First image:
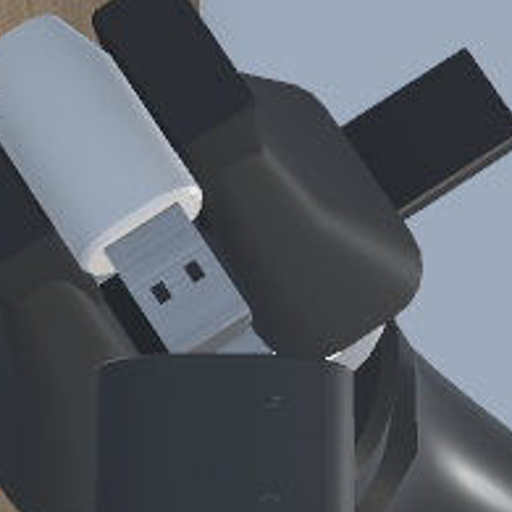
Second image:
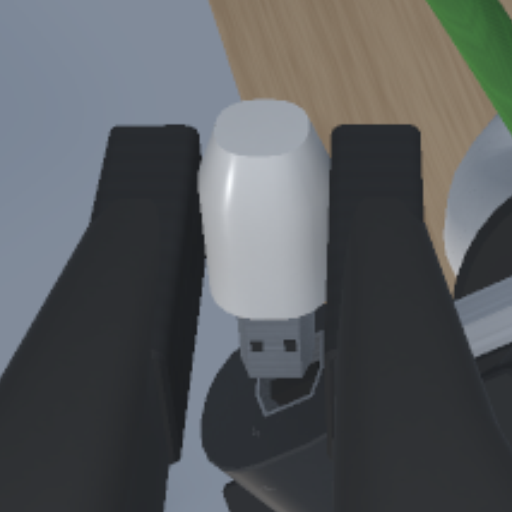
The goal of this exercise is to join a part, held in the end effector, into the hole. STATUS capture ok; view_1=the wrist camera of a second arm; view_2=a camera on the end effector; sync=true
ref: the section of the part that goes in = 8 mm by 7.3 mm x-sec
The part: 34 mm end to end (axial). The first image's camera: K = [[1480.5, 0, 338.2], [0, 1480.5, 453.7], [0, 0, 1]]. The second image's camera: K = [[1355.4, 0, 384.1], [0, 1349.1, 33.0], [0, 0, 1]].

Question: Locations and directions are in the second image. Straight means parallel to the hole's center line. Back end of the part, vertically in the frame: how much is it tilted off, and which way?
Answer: 26°, up

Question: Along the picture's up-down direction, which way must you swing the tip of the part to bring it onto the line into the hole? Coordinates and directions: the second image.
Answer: Upward

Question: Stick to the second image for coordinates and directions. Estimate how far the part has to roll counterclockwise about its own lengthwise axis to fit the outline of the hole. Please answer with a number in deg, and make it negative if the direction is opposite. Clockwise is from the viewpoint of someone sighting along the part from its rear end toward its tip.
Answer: 1

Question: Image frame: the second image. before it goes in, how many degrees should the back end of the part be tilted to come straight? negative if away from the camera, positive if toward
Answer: -22°

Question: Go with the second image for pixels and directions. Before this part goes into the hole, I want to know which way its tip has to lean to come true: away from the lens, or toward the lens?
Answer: Toward the lens

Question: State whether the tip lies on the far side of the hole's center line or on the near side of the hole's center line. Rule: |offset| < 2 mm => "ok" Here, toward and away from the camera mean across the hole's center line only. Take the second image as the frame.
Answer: ok

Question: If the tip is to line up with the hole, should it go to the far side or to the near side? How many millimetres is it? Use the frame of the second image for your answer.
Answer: 1.3 mm to the near side
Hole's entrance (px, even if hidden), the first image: [217, 371]
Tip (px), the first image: [216, 342]
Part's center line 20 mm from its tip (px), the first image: [98, 164]
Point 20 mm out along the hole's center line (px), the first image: [220, 160]
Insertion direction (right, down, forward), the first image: [0.00, 0.99, -0.14]
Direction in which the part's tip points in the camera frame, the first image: [0.55, 0.83, -0.10]
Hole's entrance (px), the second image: [289, 375]
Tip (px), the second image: [277, 352]
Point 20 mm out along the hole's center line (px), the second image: [174, 276]
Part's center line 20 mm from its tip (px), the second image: [268, 226]
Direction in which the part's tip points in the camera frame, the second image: [0.00, 0.78, 0.62]
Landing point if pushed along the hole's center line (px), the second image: [290, 362]
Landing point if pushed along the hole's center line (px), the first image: [216, 367]

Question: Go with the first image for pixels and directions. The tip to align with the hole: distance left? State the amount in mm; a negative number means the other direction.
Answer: -0.1
